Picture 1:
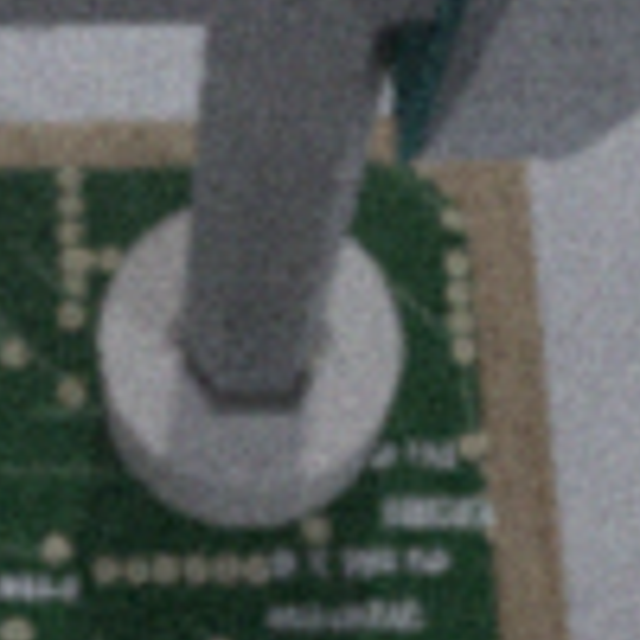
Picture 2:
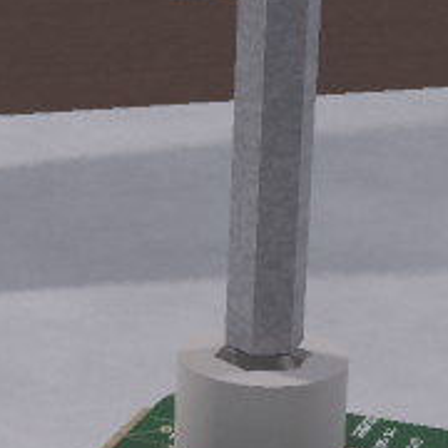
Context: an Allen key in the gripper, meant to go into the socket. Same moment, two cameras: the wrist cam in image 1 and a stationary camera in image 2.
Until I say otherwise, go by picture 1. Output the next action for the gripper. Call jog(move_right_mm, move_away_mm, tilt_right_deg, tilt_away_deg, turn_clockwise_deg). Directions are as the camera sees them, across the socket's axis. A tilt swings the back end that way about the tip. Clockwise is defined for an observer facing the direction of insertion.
jog(0.0, 0.0, 0, 0, 0)
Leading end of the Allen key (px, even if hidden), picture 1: [249, 336]
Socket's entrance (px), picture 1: [249, 340]
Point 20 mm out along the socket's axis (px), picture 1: [264, 250]
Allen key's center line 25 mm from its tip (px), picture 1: [269, 218]
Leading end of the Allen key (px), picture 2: [263, 346]
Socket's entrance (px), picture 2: [263, 354]
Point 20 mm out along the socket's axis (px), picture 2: [271, 183]
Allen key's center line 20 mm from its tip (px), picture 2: [271, 174]
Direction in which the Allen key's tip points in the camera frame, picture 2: [-0.05, 0.89, 0.46]
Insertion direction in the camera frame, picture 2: [-0.05, 0.89, 0.46]
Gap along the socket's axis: 1 mm
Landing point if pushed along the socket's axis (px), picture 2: [263, 354]
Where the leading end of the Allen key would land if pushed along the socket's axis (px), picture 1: [248, 340]
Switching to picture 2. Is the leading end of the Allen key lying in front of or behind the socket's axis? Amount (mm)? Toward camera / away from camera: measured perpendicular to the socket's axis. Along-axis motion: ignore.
0 mm
